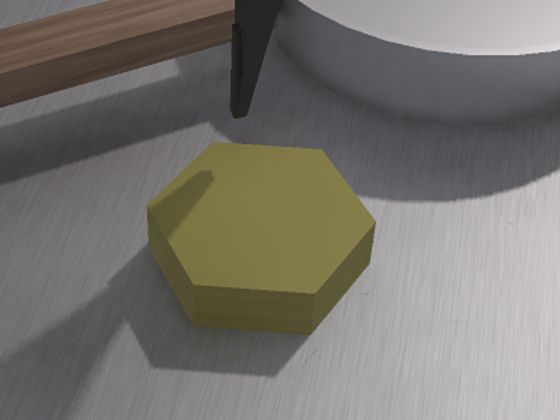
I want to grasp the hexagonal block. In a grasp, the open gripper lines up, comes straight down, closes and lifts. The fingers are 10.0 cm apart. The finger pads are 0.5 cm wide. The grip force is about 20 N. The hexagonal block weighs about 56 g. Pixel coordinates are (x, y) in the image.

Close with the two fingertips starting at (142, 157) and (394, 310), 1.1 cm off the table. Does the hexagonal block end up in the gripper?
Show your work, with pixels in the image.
Way in: clear.
The fingers overlap it by 0.8 cm from their tips.
Width at the pads: 6.1 cm
Once gripped, the pads press on it about 5° from head-on.
Weight: about 56 g
Center of mass: (260, 234), 0.2 cm horizontally from the middle of where it's gripped
The pads can hold that.
Answer: Yes.
